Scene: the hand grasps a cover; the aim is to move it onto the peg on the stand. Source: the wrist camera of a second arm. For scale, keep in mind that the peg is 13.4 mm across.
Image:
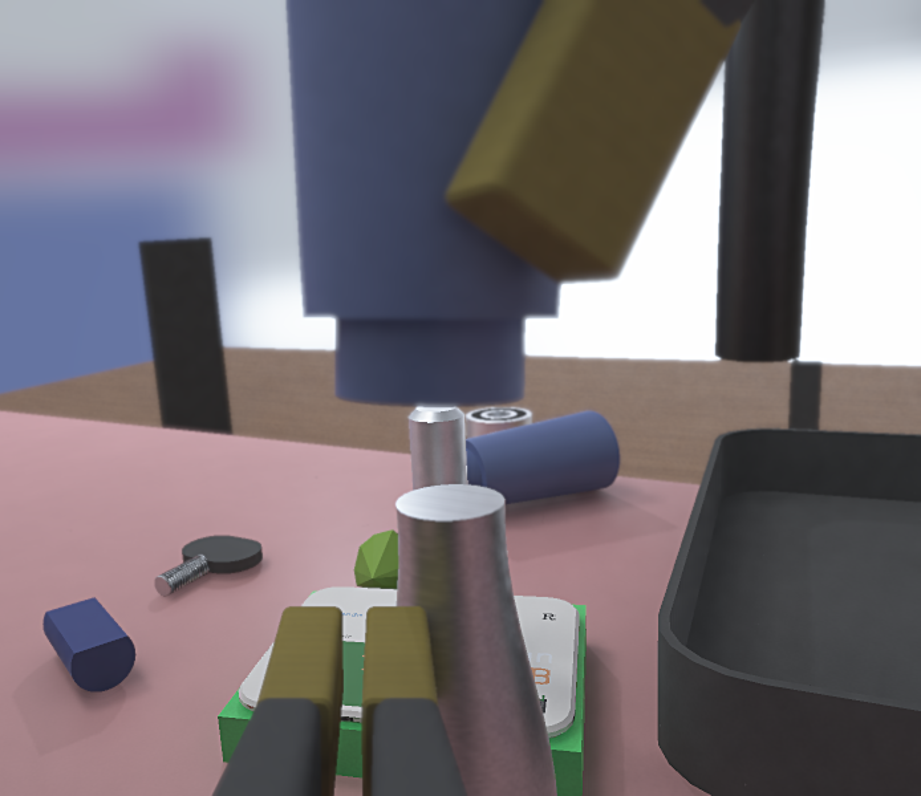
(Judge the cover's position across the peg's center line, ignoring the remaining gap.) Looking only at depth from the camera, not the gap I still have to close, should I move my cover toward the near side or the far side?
Toward the far side.
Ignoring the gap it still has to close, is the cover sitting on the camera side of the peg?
Yes
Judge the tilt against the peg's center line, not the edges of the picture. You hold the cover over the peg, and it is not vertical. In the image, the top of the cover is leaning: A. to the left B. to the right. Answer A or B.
B
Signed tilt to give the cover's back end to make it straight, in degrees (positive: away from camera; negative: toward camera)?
-6°
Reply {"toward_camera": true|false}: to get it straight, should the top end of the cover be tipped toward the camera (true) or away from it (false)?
{"toward_camera": true}
